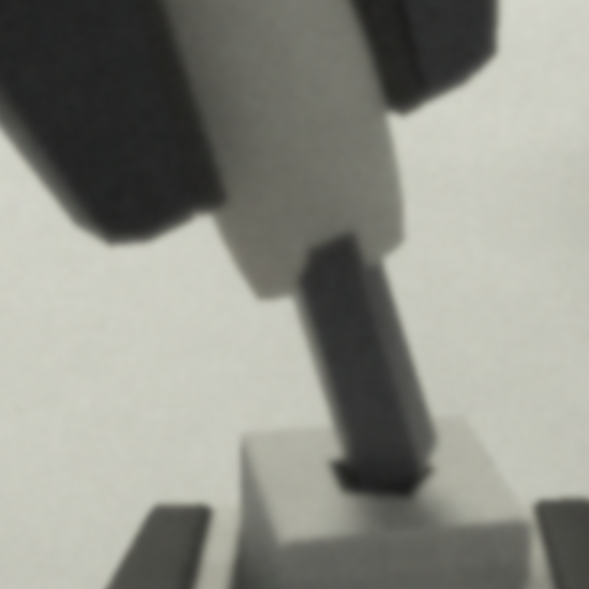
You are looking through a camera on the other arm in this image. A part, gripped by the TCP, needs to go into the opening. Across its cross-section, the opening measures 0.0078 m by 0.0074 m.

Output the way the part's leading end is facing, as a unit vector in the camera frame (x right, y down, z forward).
[0.28, 0.93, 0.22]

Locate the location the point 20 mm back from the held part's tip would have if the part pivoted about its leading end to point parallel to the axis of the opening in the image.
[401, 183]

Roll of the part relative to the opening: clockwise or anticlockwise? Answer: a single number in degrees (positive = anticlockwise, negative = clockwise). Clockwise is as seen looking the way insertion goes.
6

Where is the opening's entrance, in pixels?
[380, 473]

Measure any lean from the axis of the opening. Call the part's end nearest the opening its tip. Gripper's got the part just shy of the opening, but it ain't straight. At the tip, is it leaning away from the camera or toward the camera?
Away

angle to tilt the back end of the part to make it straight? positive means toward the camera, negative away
-4°

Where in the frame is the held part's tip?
[393, 463]

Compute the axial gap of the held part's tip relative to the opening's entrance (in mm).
2

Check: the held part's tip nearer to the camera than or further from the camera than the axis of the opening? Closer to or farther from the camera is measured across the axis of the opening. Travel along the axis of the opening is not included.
nearer

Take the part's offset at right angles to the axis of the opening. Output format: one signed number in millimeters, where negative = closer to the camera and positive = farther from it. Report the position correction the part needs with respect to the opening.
2

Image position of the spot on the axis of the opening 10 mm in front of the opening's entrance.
[384, 337]
